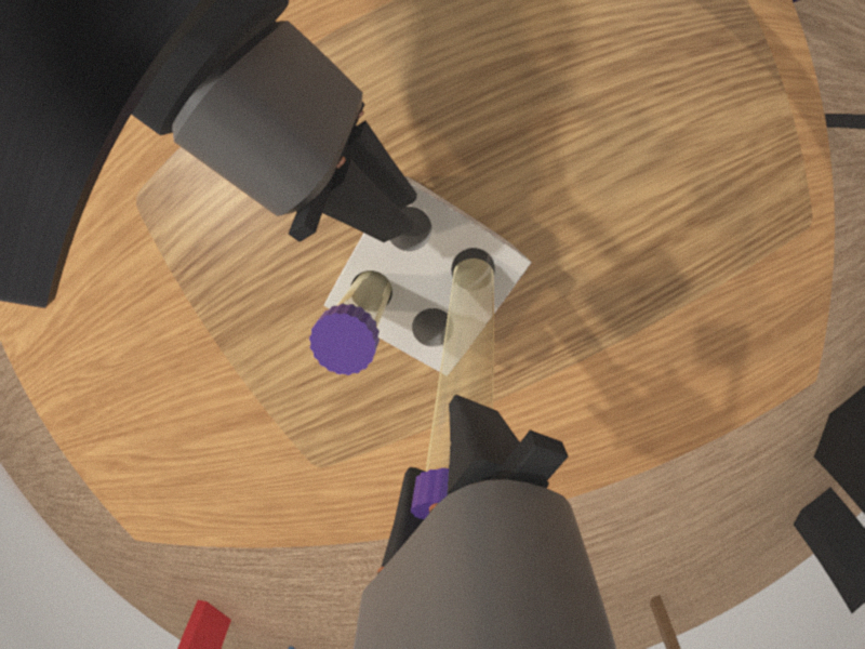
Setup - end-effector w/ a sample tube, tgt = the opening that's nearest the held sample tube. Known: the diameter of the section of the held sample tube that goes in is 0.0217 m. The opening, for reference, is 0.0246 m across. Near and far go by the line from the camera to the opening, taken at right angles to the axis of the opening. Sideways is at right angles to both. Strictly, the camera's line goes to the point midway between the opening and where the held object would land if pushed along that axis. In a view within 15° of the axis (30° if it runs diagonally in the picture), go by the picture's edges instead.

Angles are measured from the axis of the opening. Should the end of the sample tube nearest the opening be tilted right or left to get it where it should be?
left
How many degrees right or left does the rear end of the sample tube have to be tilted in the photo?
14° right.
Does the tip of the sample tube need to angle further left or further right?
Further left
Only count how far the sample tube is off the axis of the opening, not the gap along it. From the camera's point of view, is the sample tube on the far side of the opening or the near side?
The far side
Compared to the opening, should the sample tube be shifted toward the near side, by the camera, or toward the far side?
Toward the near side, 1 mm.
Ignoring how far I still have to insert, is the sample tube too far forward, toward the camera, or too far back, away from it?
It's too far back.
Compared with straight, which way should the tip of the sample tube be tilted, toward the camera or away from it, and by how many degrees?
Away from the camera, 17°
